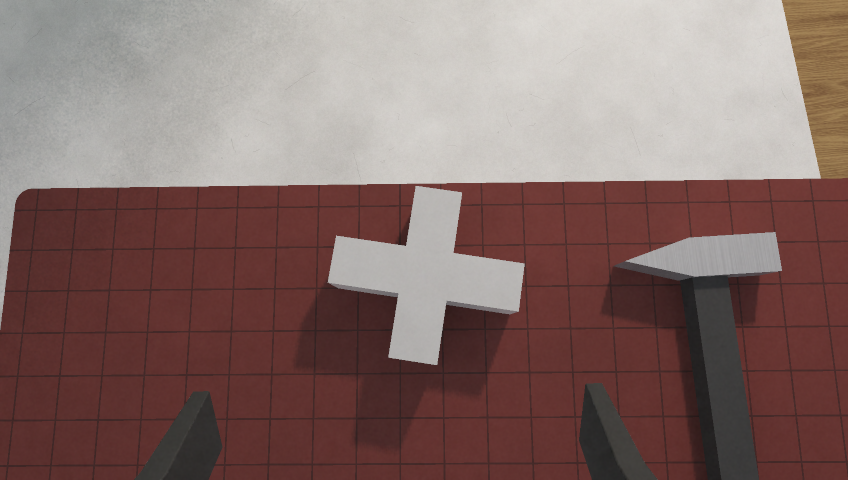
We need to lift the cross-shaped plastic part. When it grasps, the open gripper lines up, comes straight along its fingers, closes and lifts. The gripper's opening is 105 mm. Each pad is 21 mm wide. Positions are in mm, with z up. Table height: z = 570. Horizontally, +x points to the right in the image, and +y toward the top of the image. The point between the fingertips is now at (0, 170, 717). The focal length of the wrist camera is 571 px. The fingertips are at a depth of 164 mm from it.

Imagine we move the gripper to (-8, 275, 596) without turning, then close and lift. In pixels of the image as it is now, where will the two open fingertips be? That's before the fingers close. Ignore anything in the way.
(299, 182) and (498, 177)

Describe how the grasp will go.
It's held firmly, and lifts cleanly.

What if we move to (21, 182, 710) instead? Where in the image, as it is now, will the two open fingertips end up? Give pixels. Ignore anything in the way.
(294, 377) and (644, 370)

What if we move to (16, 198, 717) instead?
(274, 322) and (630, 314)
